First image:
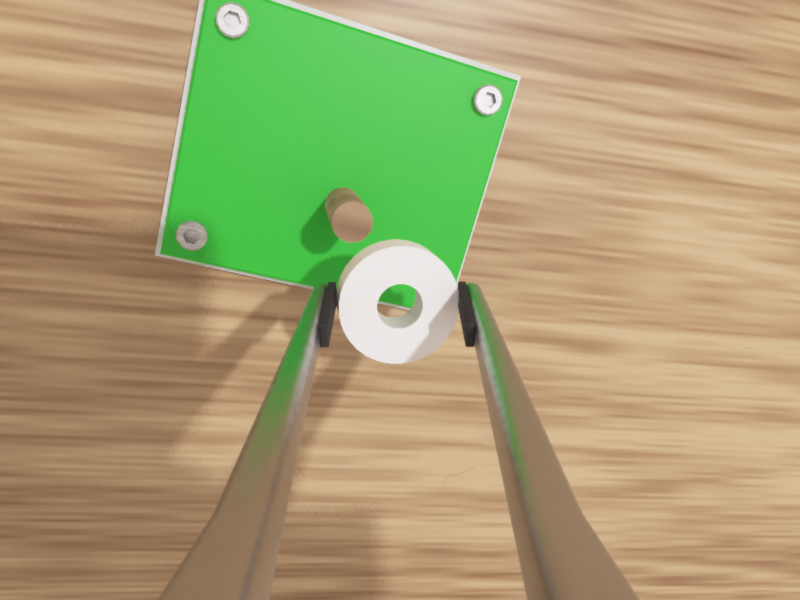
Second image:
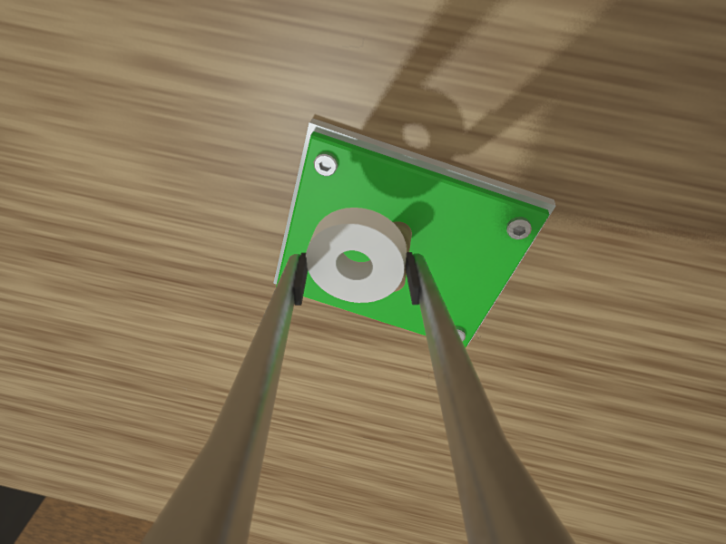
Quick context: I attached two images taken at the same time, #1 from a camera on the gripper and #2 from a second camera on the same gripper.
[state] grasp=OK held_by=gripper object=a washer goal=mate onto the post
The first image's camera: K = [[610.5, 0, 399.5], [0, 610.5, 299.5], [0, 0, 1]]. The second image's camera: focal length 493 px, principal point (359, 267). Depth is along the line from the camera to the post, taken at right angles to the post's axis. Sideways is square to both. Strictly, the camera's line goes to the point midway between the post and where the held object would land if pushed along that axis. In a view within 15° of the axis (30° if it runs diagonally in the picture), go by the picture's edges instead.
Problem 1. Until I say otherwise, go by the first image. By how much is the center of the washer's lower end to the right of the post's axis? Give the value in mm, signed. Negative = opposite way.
0.1
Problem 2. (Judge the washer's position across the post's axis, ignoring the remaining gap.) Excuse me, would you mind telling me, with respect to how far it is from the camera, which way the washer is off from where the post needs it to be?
Too far from the camera
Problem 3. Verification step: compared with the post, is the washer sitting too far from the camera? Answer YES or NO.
YES
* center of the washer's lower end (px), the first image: (393, 296)
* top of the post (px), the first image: (352, 222)
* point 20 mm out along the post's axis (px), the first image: (366, 247)
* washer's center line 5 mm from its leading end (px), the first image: (398, 304)
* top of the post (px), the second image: (389, 280)
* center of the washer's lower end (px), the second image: (359, 247)
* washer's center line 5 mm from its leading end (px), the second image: (355, 262)
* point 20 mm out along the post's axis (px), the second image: (378, 341)
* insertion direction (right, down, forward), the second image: [0.16, -0.60, 0.78]
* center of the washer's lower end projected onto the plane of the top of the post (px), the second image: (363, 234)
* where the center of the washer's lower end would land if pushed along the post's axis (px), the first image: (389, 287)
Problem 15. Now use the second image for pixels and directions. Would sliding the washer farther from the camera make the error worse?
No
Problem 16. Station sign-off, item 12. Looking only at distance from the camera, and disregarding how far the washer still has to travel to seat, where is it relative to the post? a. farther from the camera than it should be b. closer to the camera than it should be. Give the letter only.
b
